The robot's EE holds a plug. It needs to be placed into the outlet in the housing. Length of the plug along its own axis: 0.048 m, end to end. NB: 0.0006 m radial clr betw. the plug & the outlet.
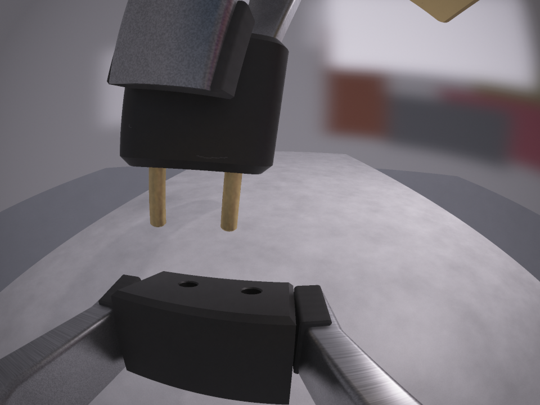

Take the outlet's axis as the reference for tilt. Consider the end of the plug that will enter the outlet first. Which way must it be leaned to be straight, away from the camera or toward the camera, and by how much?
Toward the camera, 21.2°

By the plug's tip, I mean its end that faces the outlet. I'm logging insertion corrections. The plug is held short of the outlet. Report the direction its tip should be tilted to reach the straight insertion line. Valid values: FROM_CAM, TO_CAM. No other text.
TO_CAM

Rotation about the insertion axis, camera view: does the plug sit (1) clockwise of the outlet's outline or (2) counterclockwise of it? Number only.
2

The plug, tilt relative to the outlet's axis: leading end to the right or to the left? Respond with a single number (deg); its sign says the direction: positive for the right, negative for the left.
-0.5

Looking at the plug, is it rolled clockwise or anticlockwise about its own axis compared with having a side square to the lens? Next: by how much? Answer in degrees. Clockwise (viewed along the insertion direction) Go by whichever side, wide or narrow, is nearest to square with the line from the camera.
clockwise, 5.7°

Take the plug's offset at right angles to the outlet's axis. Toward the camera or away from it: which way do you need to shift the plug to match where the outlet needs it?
Away

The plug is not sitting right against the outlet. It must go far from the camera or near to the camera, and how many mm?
Far from the camera, by 3 mm.

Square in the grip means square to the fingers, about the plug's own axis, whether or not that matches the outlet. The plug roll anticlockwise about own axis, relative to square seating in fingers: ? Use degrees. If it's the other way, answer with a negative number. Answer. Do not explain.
18.9

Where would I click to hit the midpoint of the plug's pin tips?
(192, 226)

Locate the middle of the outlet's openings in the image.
(218, 287)

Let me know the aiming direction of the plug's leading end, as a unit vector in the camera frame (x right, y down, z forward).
[-0.13, 0.95, 0.29]

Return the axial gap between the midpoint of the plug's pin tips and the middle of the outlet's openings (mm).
18 mm

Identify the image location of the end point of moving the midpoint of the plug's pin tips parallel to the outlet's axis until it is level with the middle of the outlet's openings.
(193, 290)
